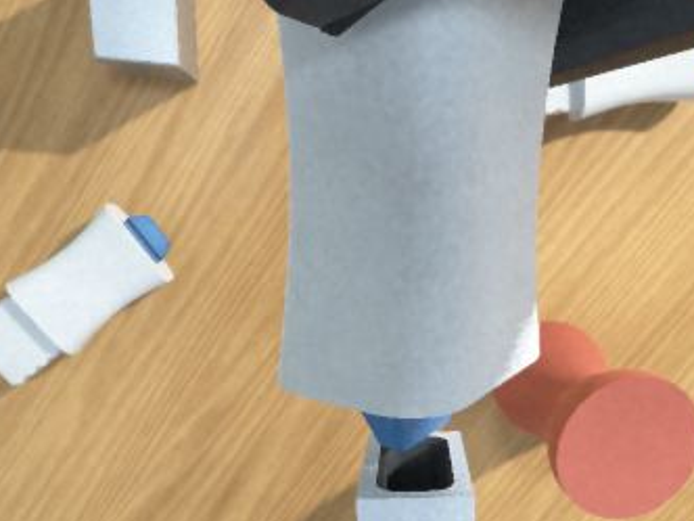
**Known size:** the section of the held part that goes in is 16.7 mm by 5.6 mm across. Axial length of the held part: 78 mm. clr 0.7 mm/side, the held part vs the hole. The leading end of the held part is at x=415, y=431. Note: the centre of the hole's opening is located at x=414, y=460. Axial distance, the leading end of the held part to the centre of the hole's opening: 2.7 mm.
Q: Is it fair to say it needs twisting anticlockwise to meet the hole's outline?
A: Yes
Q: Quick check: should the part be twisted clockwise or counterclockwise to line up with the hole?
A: counterclockwise
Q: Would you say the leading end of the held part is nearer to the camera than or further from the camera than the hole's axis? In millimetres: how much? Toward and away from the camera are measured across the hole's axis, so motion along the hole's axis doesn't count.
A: further, 2.5 mm
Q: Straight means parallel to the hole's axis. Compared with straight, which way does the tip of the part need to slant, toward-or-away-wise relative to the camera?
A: Toward the camera
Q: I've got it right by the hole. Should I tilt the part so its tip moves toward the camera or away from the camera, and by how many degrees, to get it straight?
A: Tip toward the camera, 6.8°
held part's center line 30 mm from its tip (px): x=423, y=142
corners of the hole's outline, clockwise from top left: x=386, y=438, x=442, y=437, x=449, y=488, x=380, y=490
